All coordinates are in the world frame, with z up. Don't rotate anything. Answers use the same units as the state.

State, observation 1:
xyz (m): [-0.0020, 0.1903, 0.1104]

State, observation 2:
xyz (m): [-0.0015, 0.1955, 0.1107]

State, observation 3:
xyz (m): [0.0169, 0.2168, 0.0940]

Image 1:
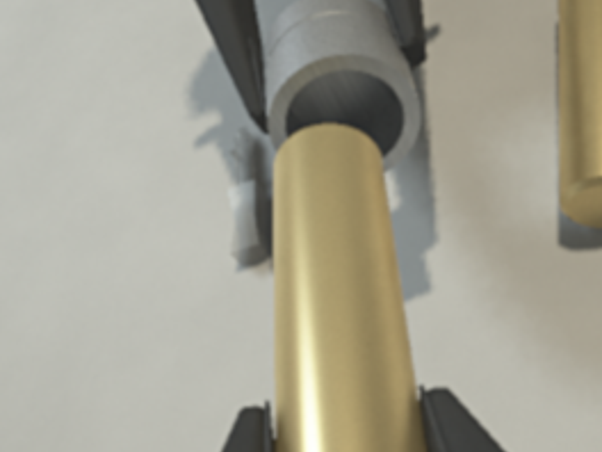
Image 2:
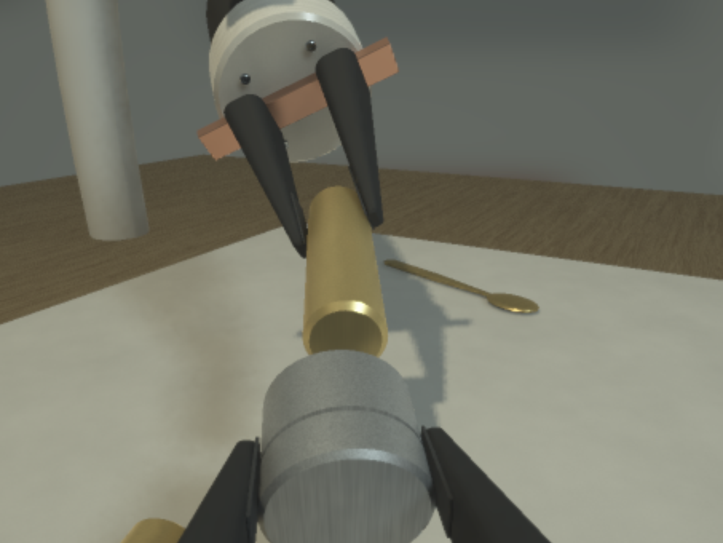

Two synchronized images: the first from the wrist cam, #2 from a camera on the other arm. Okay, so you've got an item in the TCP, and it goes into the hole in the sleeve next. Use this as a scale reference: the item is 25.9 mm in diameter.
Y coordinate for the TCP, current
0.2168

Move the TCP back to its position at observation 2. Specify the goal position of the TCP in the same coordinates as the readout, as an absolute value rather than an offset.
[-0.0015, 0.1955, 0.1107]
